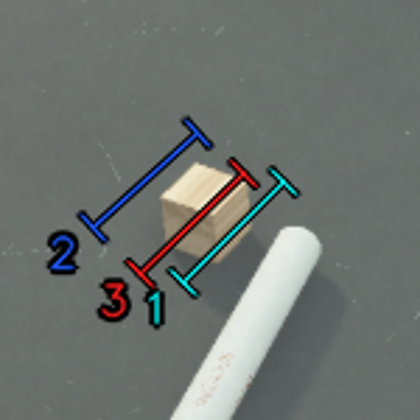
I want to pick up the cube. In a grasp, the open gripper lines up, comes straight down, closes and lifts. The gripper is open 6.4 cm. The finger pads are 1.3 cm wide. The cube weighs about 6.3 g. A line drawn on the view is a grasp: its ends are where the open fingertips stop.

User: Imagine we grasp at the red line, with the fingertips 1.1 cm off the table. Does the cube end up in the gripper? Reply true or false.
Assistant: true
